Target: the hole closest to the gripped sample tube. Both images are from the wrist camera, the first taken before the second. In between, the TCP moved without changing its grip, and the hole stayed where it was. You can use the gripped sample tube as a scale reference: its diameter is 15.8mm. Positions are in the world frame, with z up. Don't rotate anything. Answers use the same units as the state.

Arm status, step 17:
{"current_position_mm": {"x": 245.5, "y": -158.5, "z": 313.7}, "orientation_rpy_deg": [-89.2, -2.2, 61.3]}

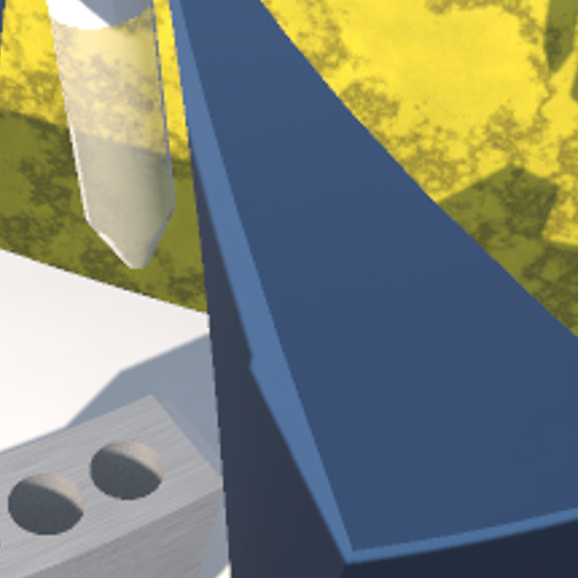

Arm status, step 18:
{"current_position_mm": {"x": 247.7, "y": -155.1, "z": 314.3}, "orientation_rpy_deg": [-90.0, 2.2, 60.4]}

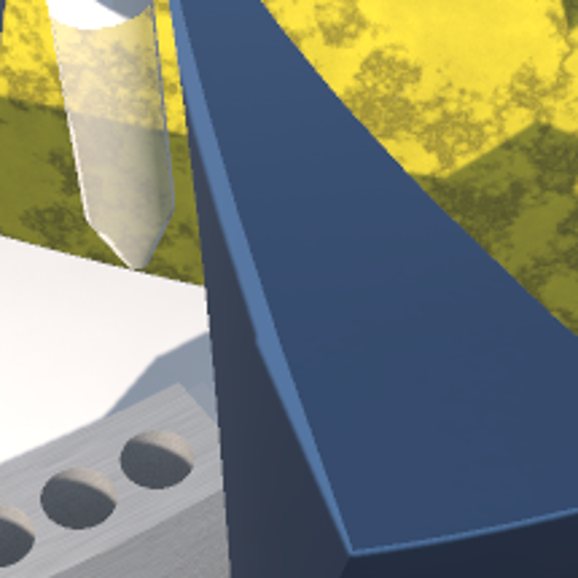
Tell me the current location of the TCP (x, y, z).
{"x": 247.7, "y": -155.1, "z": 314.3}
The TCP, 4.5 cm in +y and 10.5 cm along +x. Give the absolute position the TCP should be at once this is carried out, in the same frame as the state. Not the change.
{"x": 352.7, "y": -110.1, "z": 314.3}
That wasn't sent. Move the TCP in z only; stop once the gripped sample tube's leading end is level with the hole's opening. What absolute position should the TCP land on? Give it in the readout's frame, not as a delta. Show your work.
Now at {"x": 247.7, "y": -155.1, "z": 314.3}
Move by {"x": 0.0, "y": 0.0, "z": -70.0}
x: 247.7 + 0.0 = 247.7
y: -155.1 + 0.0 = -155.1
z: 314.3 - 70.0 = 244.3
Answer: {"x": 247.7, "y": -155.1, "z": 244.3}
